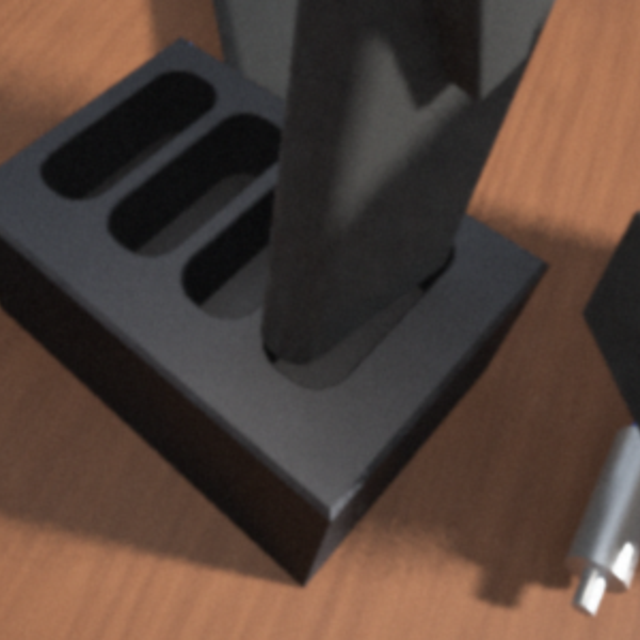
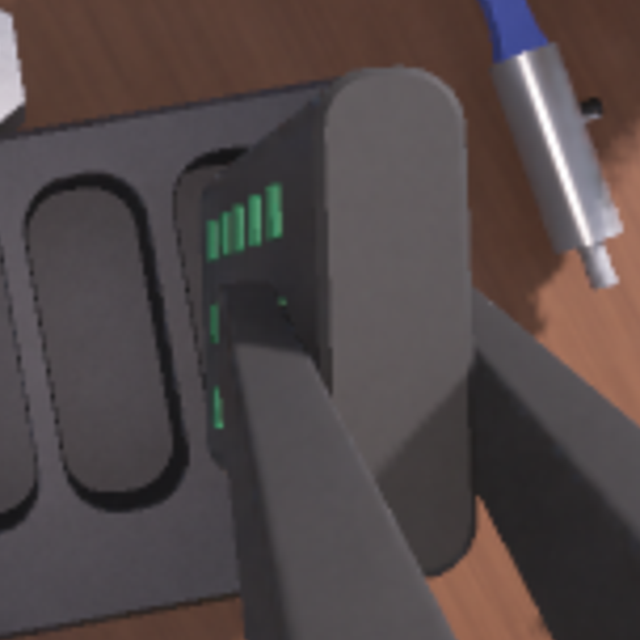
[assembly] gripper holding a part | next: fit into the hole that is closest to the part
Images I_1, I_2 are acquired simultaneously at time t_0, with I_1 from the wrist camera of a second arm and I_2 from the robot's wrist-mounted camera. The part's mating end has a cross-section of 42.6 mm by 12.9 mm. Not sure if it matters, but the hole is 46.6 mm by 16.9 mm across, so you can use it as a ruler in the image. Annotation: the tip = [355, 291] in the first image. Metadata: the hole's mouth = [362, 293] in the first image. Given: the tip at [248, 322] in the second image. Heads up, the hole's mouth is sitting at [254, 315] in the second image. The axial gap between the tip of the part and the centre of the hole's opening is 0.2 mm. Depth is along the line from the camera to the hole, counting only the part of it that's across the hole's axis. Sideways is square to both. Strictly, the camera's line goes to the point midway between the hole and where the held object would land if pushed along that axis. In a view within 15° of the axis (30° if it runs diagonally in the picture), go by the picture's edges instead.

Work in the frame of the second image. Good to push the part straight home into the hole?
No. Turn the part 8° anticlockwise, as seen from its tail end. Then slide it straight in.
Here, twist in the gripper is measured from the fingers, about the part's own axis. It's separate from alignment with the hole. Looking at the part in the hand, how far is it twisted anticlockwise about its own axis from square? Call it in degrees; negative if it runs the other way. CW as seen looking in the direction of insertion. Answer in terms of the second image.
0
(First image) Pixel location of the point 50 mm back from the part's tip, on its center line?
[409, 99]
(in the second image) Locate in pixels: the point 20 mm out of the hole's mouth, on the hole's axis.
[278, 315]
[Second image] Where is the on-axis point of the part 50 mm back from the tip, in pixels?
[317, 322]
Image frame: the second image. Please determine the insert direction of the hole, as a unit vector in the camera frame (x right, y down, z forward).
[-0.03, 0.03, 1.00]
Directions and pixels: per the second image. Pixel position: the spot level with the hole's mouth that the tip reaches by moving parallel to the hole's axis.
[248, 322]
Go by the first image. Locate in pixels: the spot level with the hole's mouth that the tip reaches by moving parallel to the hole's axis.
[355, 292]
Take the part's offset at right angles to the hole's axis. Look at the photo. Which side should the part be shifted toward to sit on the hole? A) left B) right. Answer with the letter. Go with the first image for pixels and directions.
B
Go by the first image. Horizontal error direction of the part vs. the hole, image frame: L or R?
L
